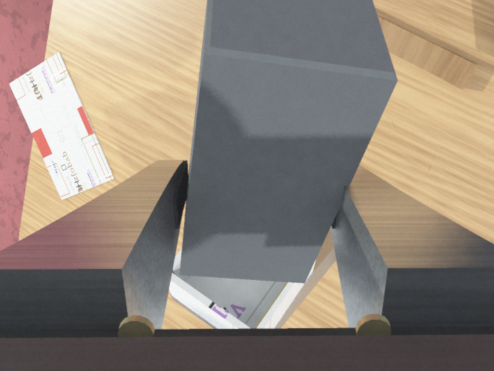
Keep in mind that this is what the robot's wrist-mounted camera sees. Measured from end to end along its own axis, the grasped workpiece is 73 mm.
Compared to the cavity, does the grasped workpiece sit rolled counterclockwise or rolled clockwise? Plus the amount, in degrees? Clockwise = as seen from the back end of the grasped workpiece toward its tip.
35 degrees counterclockwise
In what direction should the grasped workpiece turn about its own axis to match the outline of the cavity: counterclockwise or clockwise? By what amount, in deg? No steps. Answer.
35 degrees clockwise
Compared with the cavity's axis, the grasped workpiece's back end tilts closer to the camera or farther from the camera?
farther
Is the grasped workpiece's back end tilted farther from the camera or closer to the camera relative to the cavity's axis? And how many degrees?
12 degrees farther
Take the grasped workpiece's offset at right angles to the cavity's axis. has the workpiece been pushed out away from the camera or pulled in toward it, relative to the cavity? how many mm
pulled in toward the camera, 4 mm
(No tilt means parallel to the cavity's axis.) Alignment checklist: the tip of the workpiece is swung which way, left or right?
left
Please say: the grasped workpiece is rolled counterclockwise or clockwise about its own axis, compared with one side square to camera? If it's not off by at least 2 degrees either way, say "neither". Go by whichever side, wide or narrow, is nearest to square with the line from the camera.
counterclockwise
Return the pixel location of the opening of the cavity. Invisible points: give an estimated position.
(241,260)
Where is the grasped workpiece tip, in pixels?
(242,229)
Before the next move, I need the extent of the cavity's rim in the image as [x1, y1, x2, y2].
[171, 198, 310, 330]
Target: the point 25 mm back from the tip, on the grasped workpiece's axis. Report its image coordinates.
(256,174)
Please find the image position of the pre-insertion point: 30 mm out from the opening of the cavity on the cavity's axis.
(238,227)
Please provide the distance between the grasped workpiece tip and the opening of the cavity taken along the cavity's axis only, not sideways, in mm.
37
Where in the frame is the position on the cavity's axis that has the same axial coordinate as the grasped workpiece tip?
(237,218)
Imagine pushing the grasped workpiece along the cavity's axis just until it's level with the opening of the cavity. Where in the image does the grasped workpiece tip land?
(245,270)
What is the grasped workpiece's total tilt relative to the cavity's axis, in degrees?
16
